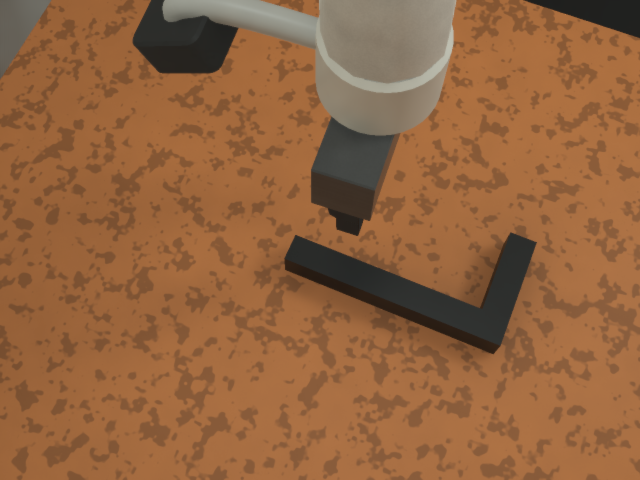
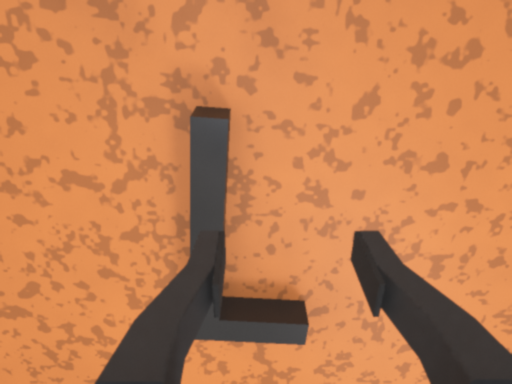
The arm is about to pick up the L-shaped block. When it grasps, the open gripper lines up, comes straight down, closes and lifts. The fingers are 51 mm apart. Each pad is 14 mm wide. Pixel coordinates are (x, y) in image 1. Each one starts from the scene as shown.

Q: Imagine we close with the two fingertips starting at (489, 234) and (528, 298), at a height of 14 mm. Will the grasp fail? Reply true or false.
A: false

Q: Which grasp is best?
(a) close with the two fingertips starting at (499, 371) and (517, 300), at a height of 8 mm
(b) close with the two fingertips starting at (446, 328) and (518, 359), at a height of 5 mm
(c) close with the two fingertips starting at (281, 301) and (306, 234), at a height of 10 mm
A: (c)

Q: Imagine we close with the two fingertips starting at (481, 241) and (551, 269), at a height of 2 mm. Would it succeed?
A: Yes

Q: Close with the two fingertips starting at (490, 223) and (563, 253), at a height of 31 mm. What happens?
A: The fingers miss it, and close on air.

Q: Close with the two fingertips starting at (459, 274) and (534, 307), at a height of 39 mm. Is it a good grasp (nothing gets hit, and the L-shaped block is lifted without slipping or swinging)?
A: No
